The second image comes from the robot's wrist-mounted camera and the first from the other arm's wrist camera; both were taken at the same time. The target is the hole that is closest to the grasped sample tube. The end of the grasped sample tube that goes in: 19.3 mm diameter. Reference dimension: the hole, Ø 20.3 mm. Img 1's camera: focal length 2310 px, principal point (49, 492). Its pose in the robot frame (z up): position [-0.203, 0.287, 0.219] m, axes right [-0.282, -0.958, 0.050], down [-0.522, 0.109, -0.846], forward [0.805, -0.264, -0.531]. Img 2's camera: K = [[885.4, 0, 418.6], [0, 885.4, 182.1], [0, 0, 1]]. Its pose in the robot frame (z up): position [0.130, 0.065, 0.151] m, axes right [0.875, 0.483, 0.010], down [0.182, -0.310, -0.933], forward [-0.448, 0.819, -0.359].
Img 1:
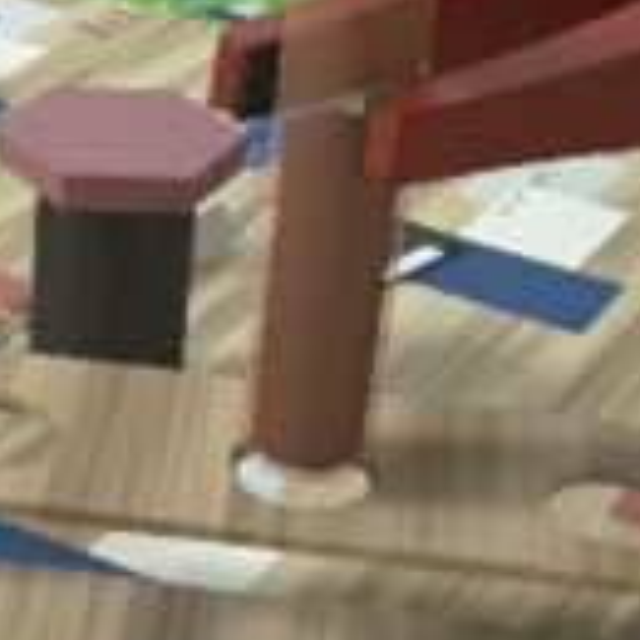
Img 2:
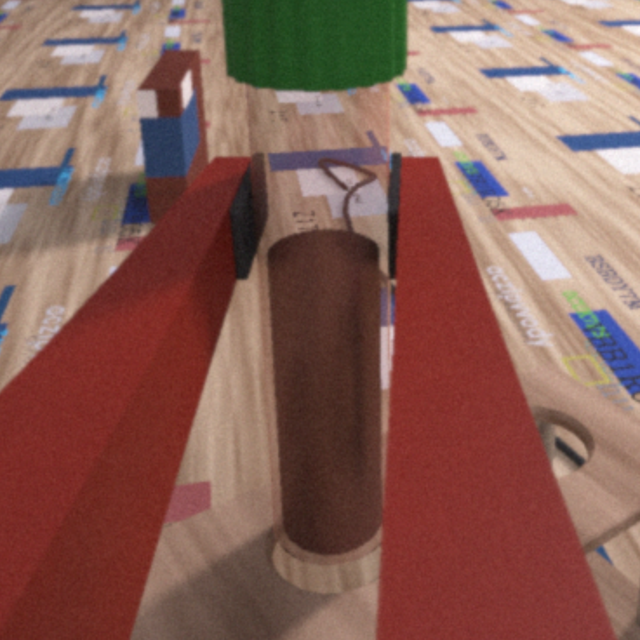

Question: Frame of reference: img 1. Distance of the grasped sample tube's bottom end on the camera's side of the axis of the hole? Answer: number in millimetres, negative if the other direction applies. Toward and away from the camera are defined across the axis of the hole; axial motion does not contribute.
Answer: 0.3
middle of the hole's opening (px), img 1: (304, 466)
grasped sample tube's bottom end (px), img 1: (304, 450)
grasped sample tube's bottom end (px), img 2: (333, 525)
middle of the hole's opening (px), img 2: (333, 540)
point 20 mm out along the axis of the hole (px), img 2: (330, 440)
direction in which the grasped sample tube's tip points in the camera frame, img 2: [-0.01, 0.93, 0.36]
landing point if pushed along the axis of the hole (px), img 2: (333, 538)
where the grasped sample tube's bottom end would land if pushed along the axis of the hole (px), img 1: (302, 466)
